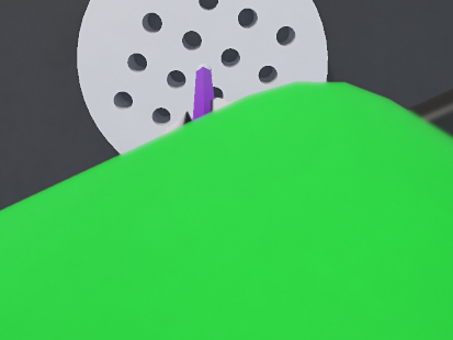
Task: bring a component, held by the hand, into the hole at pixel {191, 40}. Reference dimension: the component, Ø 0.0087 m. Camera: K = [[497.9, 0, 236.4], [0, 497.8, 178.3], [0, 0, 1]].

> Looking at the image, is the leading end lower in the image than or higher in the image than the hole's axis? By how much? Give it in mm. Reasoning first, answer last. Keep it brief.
Leading end at (203, 71), hole at (191, 40)
Gap along the axis ≈ 33.4 mm
Pushed straight in, it lands at (204, 63)
Its miss has a component of 22.1 px down in the image
Scale that way ≈ 1.73 px/mm
Offset = 22.1 / 1.73 = 12.8 mm
Answer: Lower, 12.8 mm
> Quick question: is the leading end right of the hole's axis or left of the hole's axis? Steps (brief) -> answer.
Leading end at (203, 71), hole at (191, 40)
Gap along the axis ≈ 33.4 mm
Pushed straight in, it lands at (204, 63)
Its miss has a component of 12.2 px right
Scale that way ≈ 1.69 px/mm
Offset = 12.2 / 1.69 = 7.2 mm
Answer: Right
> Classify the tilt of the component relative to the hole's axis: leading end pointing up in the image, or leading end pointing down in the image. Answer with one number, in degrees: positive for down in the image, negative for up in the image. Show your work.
Leading end at (203, 71)
50 mm back along its center line: (204, 87)
If it were straight, that would be at (201, 88)
The difference has a component of 1.0 px up in the image
At about 2.27 px/mm, that's 1.0 / 2.27 = 0.4 mm
Its rear end leans asin(0.4 / 50) = 0° that way
Answer: 0
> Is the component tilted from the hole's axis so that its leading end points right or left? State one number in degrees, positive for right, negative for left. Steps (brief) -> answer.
Leading end at (203, 71)
50 mm back along its center line: (204, 87)
If it were straight, that would be at (201, 88)
The difference has a component of 2.4 px right
At about 2.27 px/mm, that's 2.4 / 2.27 = 1.1 mm
Its rear end leans asin(1.1 / 50) = 1° that way, so its leading end points left
Answer: -1
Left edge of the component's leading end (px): (197, 71)
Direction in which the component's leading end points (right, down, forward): [-0.07, -0.34, 0.94]
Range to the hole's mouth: 30.5 cm
